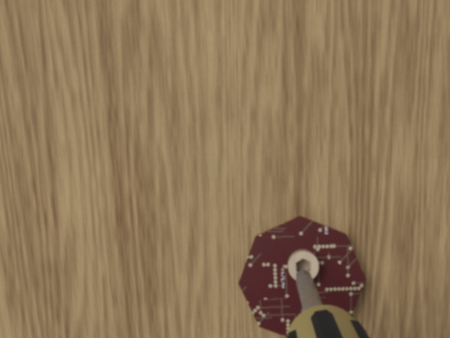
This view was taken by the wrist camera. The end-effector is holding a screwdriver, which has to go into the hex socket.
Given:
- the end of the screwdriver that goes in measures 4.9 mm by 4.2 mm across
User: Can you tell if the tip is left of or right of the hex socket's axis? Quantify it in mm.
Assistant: 0.9 mm left
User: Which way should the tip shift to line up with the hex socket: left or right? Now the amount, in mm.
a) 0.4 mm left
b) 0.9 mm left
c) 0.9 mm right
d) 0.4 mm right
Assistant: c
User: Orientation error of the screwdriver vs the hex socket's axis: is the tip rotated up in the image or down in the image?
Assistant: up
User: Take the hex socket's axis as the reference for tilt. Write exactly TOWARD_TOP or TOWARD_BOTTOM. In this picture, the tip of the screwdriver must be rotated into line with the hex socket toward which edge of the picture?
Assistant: TOWARD_BOTTOM
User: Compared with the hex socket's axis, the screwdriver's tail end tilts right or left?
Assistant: right
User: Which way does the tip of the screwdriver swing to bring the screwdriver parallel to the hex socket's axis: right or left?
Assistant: right
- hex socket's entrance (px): (303,266)
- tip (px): (303,276)
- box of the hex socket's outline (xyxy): [296, 259, 310, 274]
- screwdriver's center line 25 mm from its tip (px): (309,295)
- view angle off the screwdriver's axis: 11.7 deg
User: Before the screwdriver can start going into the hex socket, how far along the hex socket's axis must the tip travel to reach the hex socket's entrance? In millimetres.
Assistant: Can't tell exactly when looking along the axis: probably 4 to 27 mm. A look from the side would help.
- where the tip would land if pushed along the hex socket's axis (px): (300,266)
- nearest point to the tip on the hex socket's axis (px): (305,277)
